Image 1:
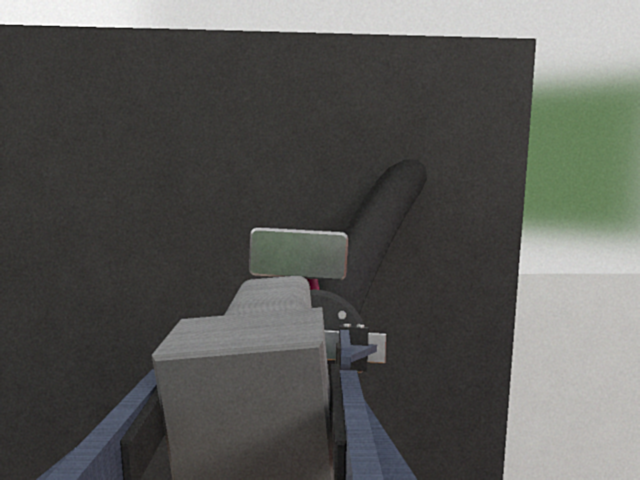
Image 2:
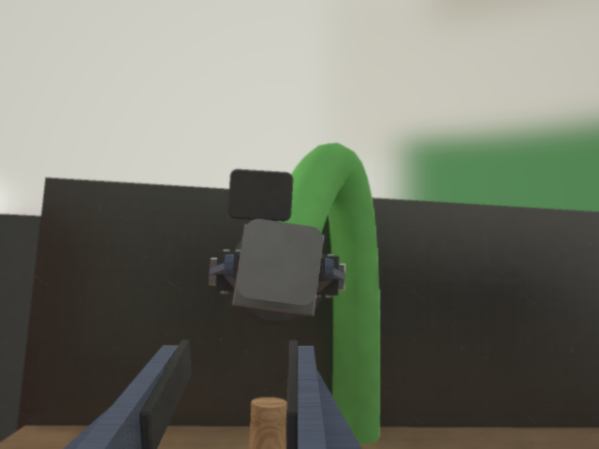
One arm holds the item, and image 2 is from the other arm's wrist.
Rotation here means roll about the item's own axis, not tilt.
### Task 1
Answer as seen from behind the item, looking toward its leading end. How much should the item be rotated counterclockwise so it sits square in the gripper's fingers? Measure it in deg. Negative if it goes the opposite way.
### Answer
-5
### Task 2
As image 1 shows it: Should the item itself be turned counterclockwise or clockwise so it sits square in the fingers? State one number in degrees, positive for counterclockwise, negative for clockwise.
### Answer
-5
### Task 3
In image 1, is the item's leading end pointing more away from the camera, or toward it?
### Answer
Away
